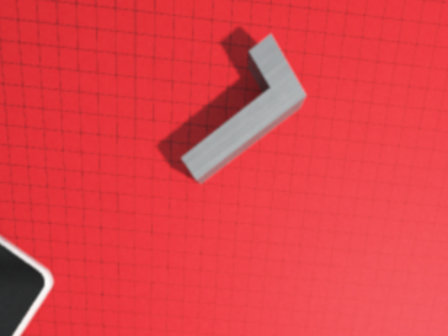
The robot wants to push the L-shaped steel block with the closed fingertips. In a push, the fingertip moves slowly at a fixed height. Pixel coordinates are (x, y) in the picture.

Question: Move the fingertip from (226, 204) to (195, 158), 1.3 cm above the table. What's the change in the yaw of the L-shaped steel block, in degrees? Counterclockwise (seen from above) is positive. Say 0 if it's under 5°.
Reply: -19
